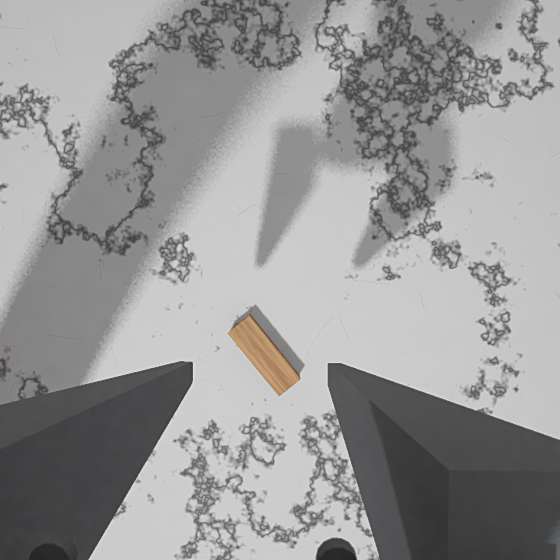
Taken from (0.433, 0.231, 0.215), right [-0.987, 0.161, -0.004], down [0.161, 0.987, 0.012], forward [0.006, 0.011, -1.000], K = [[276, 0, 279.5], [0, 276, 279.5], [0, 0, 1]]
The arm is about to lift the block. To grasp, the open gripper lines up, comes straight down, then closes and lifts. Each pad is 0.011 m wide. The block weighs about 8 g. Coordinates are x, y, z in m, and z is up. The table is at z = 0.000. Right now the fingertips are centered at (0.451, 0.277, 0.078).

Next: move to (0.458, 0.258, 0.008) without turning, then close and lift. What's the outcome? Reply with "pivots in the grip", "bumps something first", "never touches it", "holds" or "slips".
slips

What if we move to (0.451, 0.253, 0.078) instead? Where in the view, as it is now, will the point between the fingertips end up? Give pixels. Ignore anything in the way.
(252, 326)

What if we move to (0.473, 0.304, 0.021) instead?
(242, 387)
